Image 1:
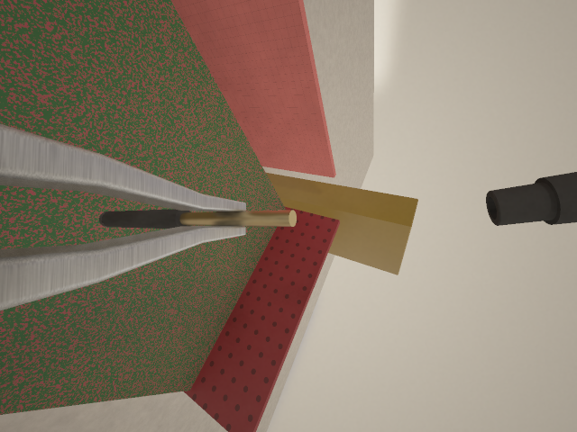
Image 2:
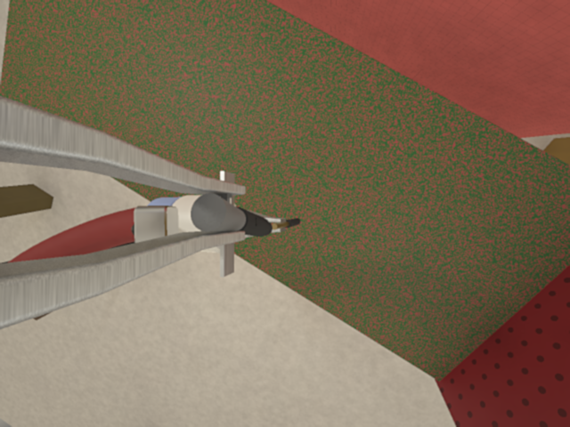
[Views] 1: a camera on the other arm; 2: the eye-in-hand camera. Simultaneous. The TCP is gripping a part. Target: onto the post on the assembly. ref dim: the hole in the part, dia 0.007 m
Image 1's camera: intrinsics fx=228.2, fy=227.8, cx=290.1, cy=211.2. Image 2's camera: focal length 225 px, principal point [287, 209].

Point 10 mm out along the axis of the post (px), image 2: [271, 227]
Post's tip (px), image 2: [274, 226]
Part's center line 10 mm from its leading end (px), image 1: [536, 202]
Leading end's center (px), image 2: [265, 228]
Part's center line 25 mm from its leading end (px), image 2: [254, 225]
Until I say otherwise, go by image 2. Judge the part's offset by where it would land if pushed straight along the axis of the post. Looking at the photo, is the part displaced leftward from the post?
No
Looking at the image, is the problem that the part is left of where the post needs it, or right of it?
It's right of it.
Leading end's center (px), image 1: [492, 208]
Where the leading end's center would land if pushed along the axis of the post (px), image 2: [284, 224]
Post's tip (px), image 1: [292, 218]
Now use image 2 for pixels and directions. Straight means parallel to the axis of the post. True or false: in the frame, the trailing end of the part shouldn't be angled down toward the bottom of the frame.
False
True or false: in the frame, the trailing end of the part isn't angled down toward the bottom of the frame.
True
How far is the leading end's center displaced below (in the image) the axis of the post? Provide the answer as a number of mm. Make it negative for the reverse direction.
-2.9
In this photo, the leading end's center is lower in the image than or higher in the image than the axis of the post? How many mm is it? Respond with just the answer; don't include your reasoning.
2.9 mm higher
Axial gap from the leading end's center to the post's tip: 63.7 mm
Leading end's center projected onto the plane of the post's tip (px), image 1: [304, 211]
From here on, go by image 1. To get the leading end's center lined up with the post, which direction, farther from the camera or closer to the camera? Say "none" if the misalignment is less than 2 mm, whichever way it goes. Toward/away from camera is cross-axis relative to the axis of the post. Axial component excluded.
Closer
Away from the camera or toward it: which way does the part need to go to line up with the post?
toward
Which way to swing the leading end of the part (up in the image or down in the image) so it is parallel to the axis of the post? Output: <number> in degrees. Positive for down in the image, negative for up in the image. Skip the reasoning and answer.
-8
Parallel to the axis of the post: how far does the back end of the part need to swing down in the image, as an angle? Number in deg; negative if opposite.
+8
